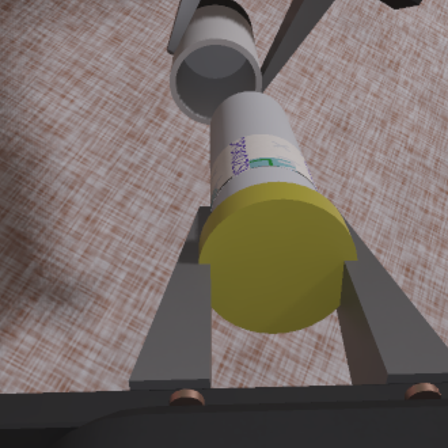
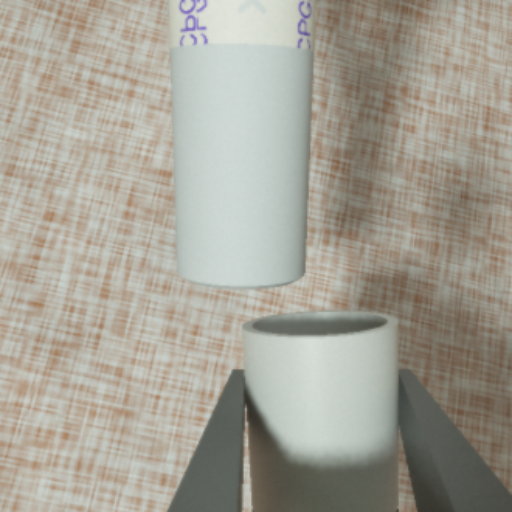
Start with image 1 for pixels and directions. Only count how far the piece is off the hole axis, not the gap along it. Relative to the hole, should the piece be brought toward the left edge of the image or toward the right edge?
It should be brought toward the left edge.
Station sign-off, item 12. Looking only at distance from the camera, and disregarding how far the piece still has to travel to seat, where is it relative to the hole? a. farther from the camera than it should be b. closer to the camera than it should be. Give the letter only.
a
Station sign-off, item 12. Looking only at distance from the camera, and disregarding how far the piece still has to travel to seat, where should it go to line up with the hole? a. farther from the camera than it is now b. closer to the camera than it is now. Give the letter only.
b
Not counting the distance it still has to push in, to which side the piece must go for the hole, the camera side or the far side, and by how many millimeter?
To the camera side, 13.4 mm.
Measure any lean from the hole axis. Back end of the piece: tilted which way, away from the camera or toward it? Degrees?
Toward the camera, 8°
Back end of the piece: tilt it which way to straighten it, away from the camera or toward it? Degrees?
Away from the camera, 8°
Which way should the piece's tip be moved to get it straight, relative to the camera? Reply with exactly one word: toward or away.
toward
